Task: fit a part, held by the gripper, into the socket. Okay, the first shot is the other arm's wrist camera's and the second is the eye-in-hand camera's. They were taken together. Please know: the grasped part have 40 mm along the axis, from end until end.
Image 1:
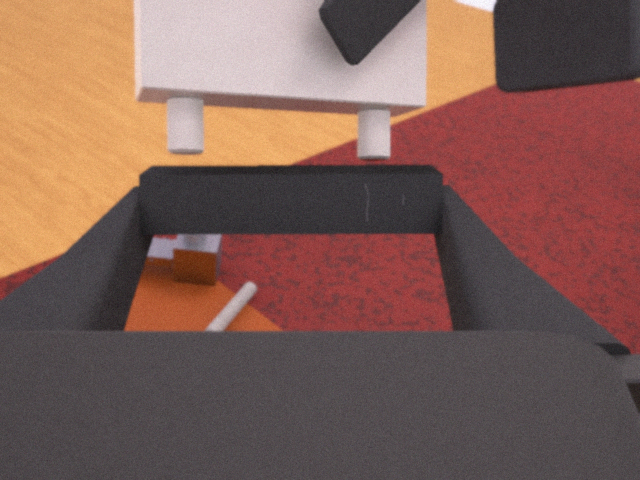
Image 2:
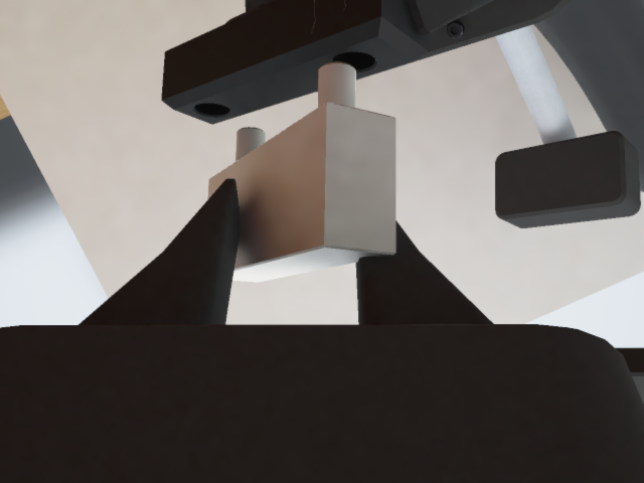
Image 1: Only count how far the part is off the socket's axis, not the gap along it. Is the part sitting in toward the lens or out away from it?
in

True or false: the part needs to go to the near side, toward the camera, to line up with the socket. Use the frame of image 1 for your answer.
False

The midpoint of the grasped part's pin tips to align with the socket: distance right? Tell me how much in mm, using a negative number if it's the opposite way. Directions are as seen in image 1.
+1

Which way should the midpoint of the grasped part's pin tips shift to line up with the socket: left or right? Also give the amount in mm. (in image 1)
Right, 1 mm

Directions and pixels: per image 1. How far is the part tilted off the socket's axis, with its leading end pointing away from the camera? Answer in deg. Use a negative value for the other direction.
+1

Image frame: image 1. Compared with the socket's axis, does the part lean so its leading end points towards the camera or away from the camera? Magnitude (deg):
Away, 1°

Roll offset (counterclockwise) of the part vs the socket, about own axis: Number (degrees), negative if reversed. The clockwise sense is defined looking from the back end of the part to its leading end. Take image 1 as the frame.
+21

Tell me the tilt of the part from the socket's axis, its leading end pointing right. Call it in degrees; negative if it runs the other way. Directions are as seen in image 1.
0

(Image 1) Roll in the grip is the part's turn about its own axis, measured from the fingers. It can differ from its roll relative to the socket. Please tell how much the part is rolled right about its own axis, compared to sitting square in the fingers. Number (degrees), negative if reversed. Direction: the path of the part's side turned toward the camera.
-30

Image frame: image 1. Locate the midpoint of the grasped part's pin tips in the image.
(284, 156)

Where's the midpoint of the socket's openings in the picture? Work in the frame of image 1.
(287, 167)

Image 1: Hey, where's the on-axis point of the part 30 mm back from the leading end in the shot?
(284, 26)

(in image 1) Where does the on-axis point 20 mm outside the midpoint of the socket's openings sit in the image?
(286, 84)

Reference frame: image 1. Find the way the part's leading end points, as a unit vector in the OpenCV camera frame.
[0.00, 1.00, 0.04]

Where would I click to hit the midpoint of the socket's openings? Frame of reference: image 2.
(276, 88)

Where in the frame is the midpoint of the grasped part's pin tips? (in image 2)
(288, 104)

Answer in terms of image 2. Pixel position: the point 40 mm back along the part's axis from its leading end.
(284, 267)

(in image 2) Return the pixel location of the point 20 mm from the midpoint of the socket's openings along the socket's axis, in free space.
(272, 170)

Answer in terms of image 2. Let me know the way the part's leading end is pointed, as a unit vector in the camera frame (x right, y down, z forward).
[0.02, -0.99, 0.15]

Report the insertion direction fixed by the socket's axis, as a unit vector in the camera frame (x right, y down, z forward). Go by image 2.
[0.03, -0.99, 0.16]

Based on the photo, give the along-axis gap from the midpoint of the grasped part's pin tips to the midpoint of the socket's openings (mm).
2 mm

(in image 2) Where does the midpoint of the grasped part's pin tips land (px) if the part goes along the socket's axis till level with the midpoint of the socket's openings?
(289, 95)

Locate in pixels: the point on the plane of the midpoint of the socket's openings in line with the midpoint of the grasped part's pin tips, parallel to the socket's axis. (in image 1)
(284, 166)

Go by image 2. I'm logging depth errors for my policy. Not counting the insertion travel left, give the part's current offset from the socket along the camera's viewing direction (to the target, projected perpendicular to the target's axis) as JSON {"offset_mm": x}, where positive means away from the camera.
{"offset_mm": 4}

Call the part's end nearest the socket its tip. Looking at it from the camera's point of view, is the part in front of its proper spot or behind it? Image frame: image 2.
behind
